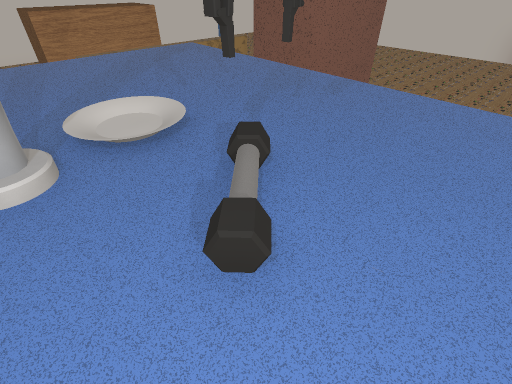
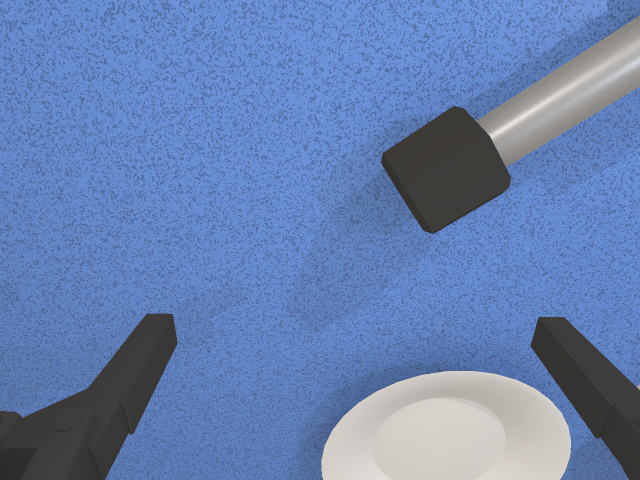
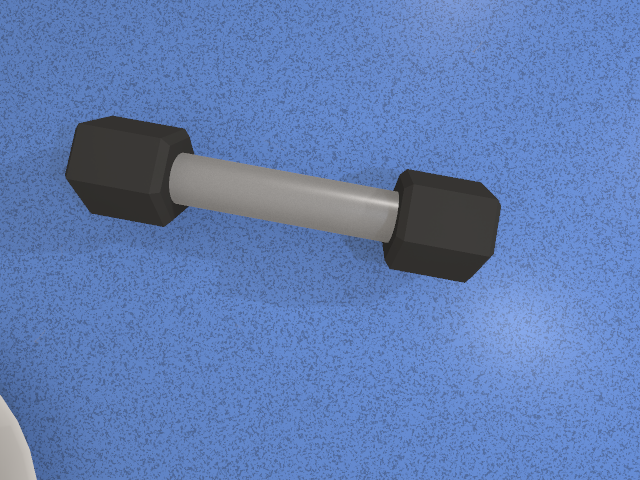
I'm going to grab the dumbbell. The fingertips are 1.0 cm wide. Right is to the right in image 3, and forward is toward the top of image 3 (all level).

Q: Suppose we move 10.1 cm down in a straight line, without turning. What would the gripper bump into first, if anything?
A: The dumbbell
